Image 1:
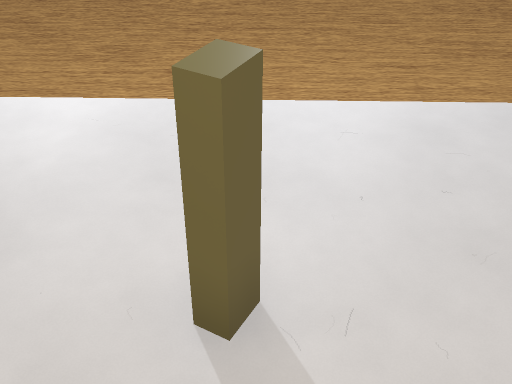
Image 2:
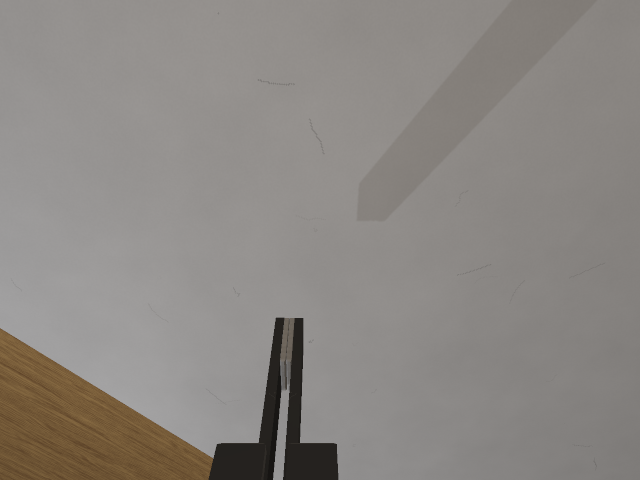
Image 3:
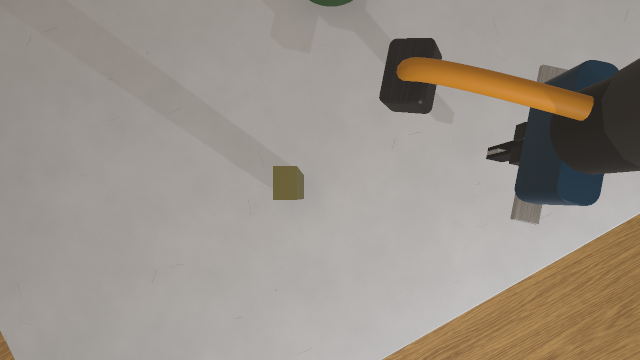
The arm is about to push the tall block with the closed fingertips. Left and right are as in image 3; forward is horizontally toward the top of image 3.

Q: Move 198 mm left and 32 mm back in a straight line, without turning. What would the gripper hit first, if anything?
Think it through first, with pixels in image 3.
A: Path of the gripper's tip: (494, 155) to (296, 187)
Height above the table: 30 mm to 30 mm
After 177 mm, the body of the gripper hits the tall block at (297, 199).
Answer: The tall block
